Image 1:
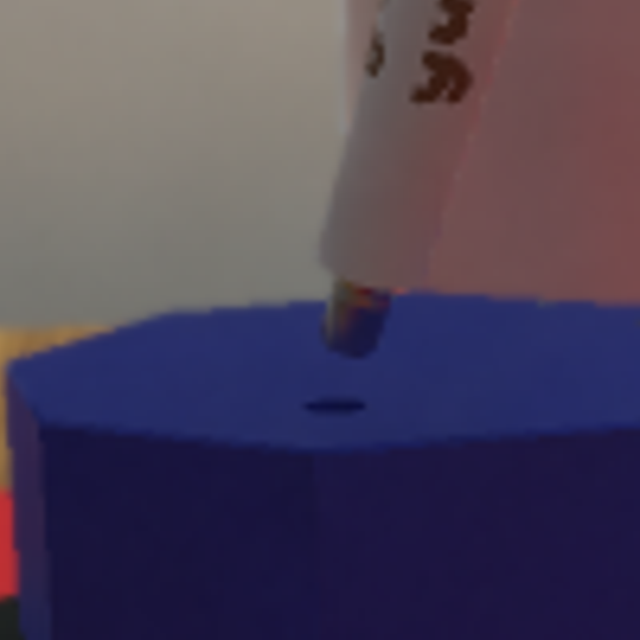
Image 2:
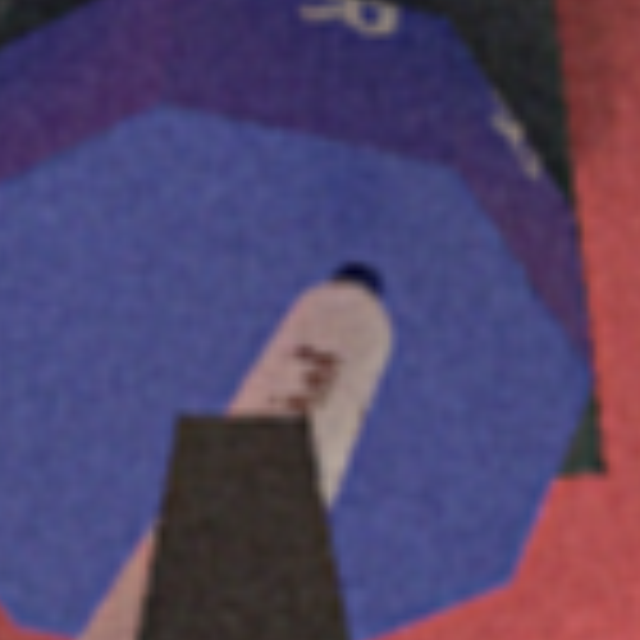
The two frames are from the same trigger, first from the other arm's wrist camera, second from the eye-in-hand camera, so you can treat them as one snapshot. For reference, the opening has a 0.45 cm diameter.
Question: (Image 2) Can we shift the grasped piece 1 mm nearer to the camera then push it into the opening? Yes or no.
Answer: No. That move goes the wrong way. Swing the grasped piece's back end 10° to the right and 17° further from the camera, pivoting on its leading end. Move the grasped piece 1 mm further from the camera. Then slide it straight in.
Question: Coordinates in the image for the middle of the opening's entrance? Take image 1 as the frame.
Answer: (335, 406)
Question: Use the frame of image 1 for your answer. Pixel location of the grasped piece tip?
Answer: (345, 347)
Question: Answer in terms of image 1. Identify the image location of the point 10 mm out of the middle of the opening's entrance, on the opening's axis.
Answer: (331, 267)
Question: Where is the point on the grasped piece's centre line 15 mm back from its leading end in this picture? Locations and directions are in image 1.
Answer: (405, 147)
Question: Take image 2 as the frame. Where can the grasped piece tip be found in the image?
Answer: (353, 306)
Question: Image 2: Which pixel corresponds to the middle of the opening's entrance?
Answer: (356, 286)
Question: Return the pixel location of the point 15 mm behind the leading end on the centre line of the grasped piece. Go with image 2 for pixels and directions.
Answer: (317, 377)
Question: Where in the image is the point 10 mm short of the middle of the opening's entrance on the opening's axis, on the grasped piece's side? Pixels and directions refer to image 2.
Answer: (356, 366)
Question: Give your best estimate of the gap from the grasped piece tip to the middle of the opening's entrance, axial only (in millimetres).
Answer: 4
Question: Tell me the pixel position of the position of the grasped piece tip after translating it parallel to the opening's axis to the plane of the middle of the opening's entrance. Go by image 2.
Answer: (353, 271)
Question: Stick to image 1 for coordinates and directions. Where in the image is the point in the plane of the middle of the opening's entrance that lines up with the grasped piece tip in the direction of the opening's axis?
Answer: (347, 409)
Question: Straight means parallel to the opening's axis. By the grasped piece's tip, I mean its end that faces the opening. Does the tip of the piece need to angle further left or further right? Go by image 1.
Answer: Further right
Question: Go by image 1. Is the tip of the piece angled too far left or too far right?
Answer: Too far left
